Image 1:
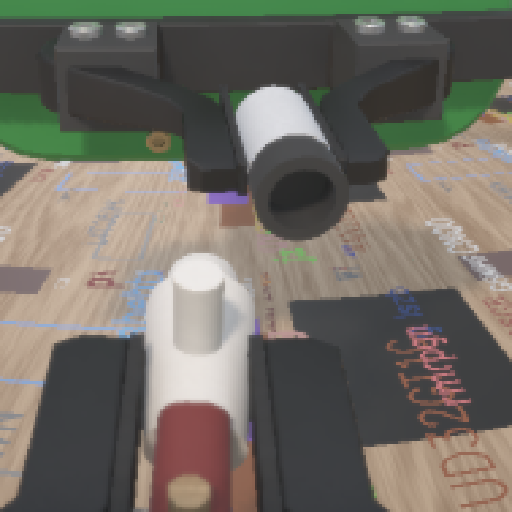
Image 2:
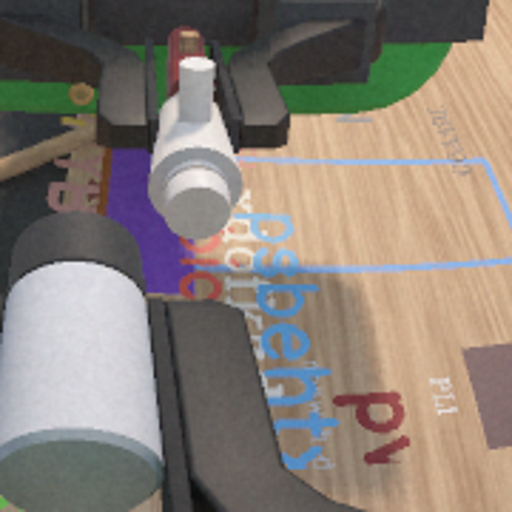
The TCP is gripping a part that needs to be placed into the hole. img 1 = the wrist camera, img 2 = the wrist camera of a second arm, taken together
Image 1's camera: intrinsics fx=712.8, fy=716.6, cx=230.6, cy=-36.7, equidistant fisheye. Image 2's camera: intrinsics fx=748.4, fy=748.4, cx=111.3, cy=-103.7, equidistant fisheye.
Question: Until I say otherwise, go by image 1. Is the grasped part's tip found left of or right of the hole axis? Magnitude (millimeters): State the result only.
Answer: left, 12.7 mm
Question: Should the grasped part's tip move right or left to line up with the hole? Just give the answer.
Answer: right
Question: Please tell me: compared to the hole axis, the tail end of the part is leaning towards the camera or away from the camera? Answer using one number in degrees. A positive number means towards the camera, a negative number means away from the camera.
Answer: -1
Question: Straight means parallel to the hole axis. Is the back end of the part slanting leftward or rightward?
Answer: It slants leftward.
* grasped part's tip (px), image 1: [202, 278]
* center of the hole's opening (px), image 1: [302, 200]
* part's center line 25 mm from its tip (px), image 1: [193, 471]
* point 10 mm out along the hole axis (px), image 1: [320, 245]
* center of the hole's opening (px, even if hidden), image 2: [76, 261]
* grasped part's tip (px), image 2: [197, 214]
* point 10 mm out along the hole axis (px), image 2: [77, 198]
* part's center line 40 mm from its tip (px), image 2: [184, 70]
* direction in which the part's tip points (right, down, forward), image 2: [-0.06, 0.16, -0.99]
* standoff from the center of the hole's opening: 11.0 mm
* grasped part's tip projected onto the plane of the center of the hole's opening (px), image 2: [213, 281]
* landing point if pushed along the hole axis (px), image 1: [196, 224]
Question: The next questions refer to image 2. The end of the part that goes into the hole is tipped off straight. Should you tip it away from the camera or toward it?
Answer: away
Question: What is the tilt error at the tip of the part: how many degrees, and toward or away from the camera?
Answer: 3° toward the camera
